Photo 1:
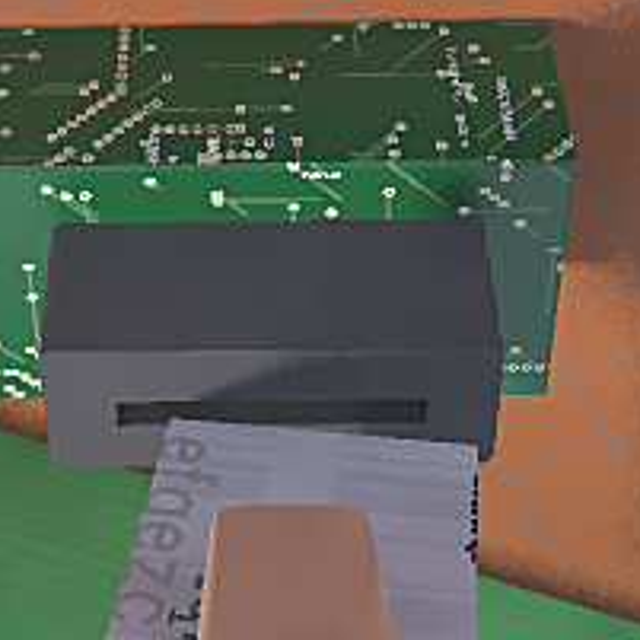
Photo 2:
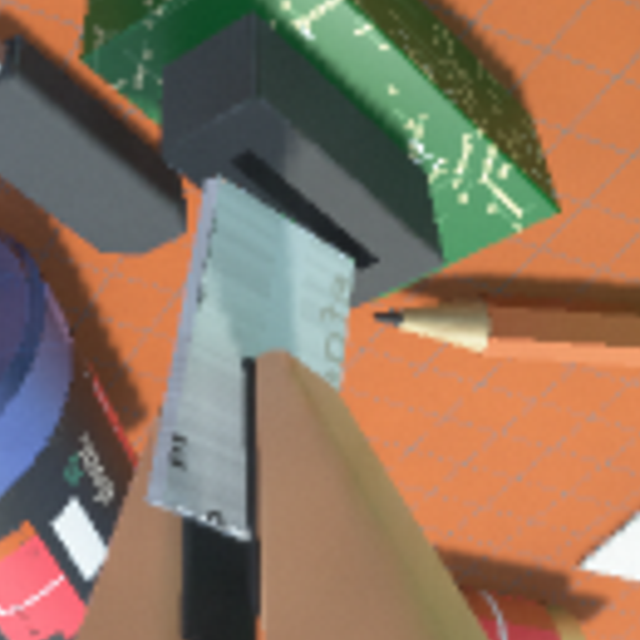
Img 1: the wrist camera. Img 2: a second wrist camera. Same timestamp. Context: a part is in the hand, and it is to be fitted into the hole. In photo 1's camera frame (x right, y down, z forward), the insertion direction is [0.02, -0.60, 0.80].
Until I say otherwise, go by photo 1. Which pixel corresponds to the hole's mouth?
x=270, y=412
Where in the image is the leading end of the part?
x=322, y=442
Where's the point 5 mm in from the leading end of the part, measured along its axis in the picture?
x=316, y=480
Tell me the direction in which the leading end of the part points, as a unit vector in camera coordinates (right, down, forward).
[0.16, -0.28, 0.94]
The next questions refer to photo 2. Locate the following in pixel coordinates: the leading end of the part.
x=283, y=220
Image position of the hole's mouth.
x=307, y=213
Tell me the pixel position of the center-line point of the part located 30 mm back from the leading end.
x=241, y=513
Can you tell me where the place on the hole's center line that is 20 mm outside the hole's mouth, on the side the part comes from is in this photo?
x=321, y=368
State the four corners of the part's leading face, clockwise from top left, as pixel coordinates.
x=206, y=177, x=220, y=175, x=354, y=259, x=339, y=261
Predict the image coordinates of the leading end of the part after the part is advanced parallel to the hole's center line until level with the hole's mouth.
x=281, y=197
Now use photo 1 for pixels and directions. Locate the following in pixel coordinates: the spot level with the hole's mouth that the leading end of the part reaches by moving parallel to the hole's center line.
x=320, y=407
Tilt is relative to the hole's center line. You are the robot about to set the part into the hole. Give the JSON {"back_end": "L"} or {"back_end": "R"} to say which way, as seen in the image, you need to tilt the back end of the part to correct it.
{"back_end": "R"}
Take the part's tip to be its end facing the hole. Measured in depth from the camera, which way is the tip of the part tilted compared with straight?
Away from the camera
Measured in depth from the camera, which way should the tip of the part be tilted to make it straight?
Toward the camera
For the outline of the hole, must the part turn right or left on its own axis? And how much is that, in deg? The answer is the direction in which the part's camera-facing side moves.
0°
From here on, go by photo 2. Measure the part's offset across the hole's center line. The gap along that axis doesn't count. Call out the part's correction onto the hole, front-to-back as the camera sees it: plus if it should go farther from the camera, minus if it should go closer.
+2.9 mm
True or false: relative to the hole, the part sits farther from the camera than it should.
False
